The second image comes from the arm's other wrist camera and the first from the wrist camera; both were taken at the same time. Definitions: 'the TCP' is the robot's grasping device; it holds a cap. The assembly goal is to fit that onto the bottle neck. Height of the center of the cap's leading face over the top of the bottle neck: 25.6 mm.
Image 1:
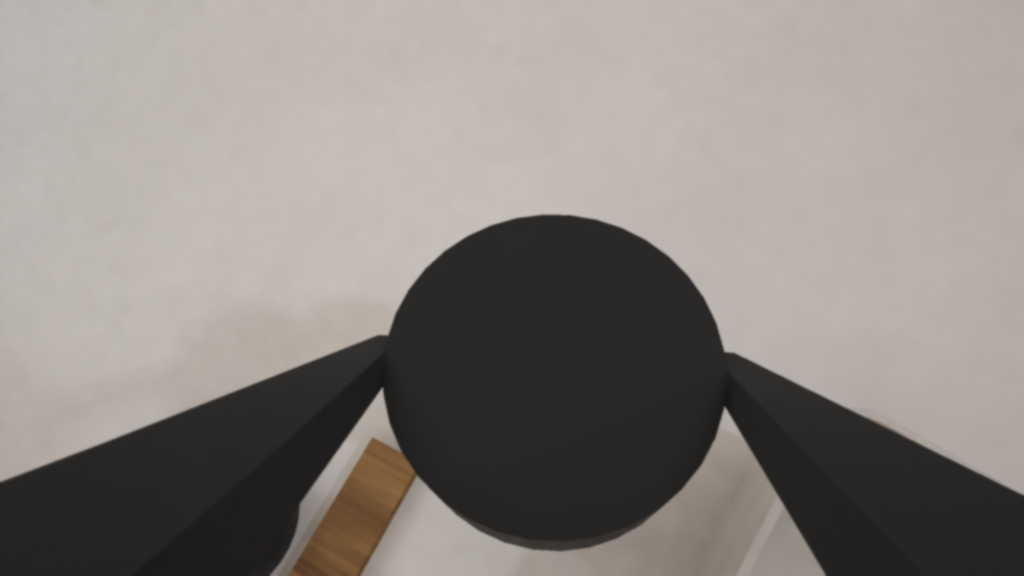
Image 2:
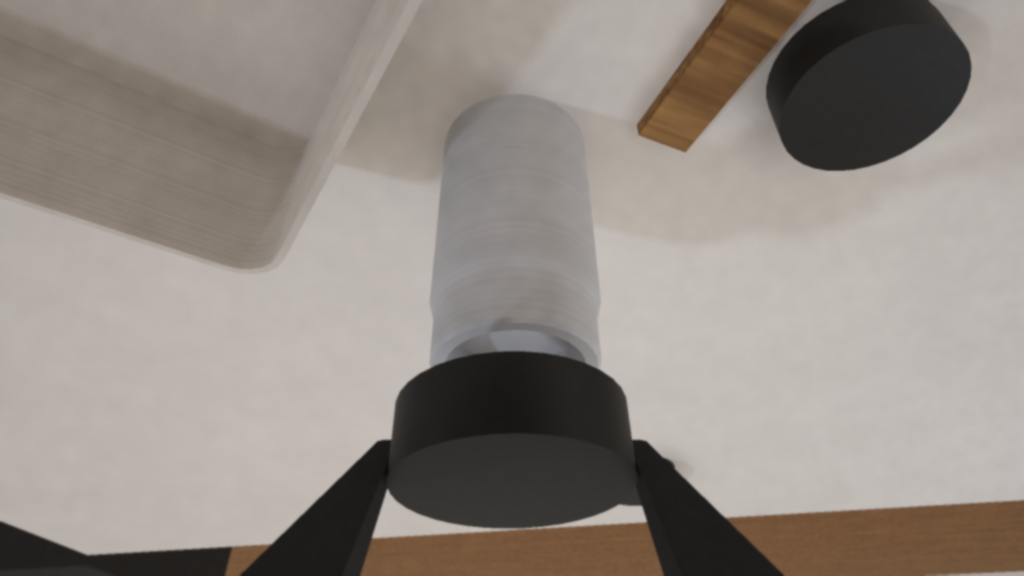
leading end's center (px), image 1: x=551, y=392
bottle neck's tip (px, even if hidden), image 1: x=548, y=338
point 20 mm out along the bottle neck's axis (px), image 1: x=549, y=303
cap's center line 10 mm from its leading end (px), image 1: x=551, y=376
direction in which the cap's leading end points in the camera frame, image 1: [0.05, 0.44, 0.90]
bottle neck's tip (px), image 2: x=515, y=369
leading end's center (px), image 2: x=511, y=412
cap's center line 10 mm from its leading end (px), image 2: x=511, y=449
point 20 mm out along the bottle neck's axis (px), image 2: x=515, y=430
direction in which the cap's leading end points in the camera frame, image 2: [-0.01, -0.79, 0.62]
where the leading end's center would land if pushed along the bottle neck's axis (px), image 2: x=511, y=328
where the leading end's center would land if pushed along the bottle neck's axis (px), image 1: x=550, y=426
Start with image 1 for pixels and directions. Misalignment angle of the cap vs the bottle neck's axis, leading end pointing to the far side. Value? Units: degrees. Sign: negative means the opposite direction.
1
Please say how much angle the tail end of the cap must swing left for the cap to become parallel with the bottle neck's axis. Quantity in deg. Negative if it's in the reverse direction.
-1
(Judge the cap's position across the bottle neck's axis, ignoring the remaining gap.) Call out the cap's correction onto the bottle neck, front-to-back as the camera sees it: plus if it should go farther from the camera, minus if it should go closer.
+22.3 mm
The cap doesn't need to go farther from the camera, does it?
Yes, it does.
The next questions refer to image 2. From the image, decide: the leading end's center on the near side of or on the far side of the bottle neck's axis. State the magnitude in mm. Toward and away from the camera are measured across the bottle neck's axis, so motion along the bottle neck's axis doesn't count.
near side, 22.3 mm
